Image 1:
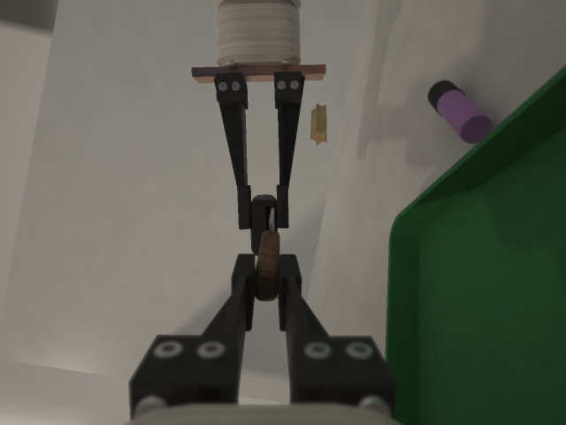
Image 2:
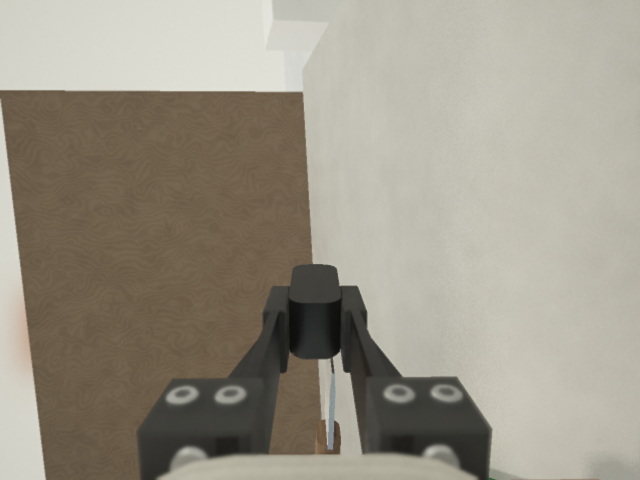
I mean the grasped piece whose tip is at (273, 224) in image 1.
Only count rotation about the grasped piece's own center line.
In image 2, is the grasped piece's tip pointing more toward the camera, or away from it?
Toward
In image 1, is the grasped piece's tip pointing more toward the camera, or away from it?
Away
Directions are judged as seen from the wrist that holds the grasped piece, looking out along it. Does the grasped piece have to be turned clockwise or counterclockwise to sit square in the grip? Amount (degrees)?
Clockwise, 1 deg
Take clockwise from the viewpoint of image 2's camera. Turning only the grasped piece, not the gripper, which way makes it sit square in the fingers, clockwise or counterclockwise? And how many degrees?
Counterclockwise, 1 deg
